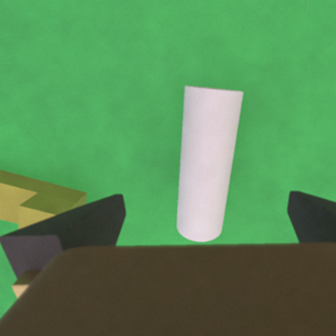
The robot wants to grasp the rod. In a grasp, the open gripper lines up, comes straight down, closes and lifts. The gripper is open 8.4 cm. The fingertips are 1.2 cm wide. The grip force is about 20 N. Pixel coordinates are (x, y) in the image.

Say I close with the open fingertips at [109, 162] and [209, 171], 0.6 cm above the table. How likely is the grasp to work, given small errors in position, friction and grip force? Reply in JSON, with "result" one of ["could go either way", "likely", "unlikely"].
{"result": "unlikely"}
